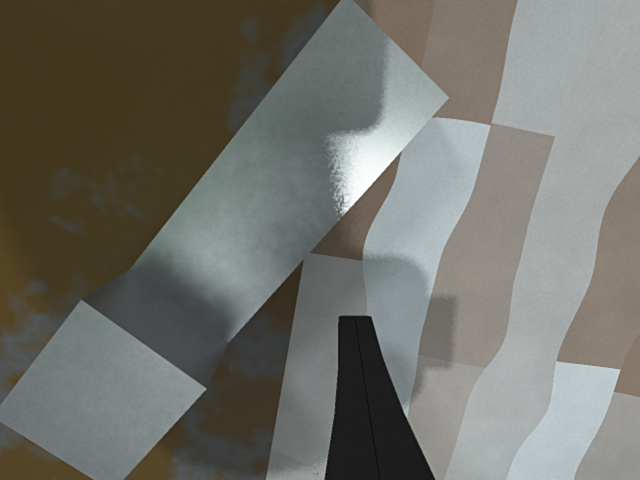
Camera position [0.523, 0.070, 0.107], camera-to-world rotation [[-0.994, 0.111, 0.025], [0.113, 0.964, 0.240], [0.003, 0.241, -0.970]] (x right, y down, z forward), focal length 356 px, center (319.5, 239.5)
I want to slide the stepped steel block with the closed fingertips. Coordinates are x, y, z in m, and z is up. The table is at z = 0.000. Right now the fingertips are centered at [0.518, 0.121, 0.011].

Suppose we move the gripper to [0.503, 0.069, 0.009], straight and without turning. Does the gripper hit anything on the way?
Yes

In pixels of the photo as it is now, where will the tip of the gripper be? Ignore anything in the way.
[391, 140]
